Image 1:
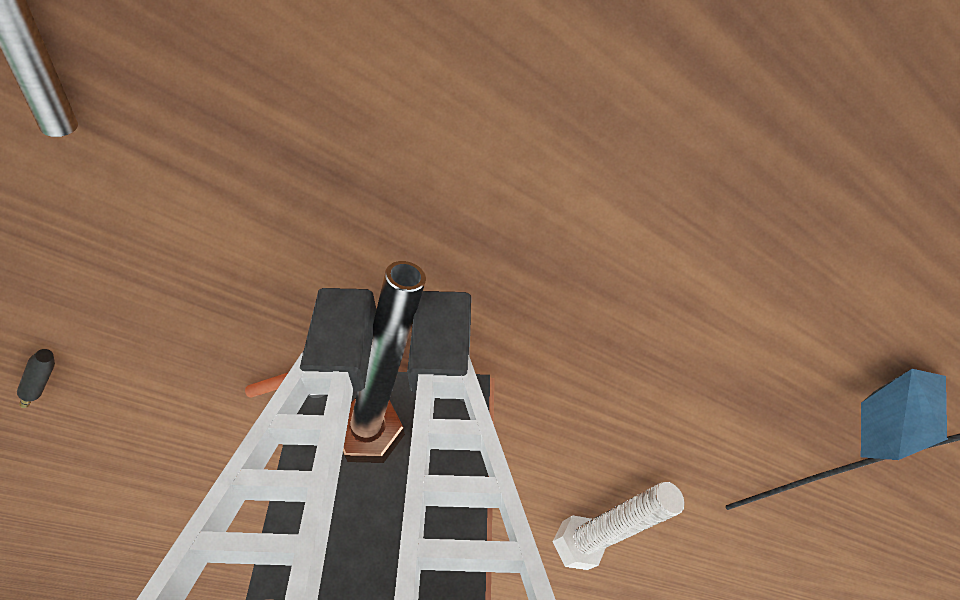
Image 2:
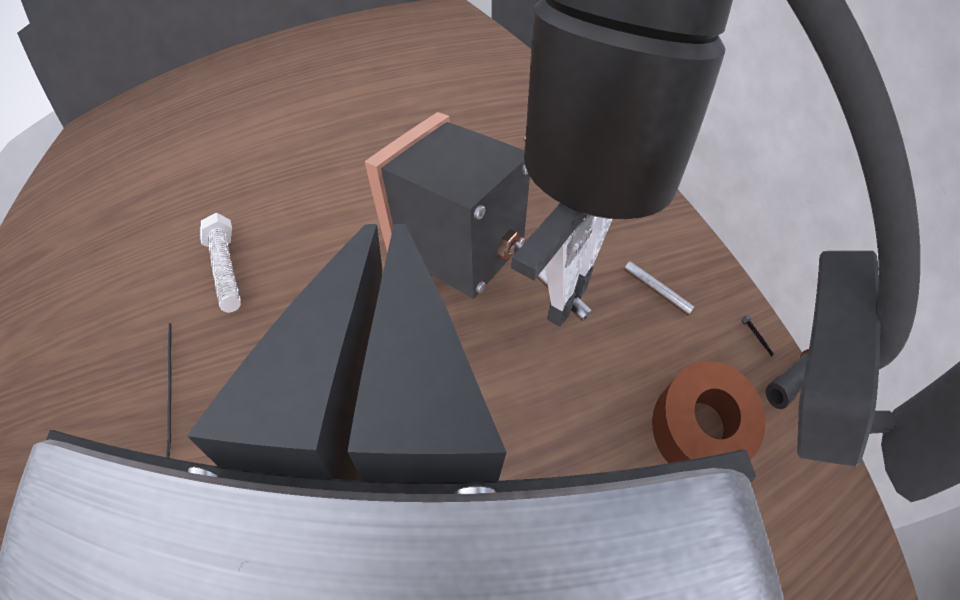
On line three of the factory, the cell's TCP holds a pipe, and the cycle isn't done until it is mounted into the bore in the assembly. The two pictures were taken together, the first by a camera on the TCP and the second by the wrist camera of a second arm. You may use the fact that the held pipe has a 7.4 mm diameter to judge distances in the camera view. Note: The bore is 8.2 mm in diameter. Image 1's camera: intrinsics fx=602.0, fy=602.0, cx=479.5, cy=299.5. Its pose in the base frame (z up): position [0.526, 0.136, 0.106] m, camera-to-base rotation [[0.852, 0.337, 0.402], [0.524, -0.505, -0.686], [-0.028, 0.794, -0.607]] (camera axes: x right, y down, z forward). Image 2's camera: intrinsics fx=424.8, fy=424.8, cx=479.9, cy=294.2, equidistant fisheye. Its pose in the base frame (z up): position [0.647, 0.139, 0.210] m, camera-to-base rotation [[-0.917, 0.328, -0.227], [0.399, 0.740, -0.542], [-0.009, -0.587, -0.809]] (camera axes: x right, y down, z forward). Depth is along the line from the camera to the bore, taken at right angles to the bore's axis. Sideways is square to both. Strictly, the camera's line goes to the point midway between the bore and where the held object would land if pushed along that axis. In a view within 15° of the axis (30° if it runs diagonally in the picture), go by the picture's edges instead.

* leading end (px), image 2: (514, 247)
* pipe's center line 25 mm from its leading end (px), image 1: (381, 365)
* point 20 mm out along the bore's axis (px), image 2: (544, 263)
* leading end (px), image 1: (365, 423)
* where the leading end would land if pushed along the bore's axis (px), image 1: (366, 426)
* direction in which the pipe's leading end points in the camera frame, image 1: [-0.27, 0.64, 0.72]
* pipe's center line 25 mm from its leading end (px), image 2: (547, 278)
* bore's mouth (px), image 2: (512, 246)
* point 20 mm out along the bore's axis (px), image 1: (355, 384)
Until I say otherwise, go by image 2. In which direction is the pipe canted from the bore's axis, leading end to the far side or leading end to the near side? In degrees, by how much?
6° to the far side
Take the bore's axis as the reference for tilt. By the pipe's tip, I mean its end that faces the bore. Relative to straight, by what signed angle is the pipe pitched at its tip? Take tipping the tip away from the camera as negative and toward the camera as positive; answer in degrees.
-6°
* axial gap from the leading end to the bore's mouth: 1.3 mm
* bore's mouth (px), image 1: (367, 425)
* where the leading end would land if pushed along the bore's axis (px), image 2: (512, 246)
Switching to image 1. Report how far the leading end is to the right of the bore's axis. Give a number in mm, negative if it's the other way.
-0.2
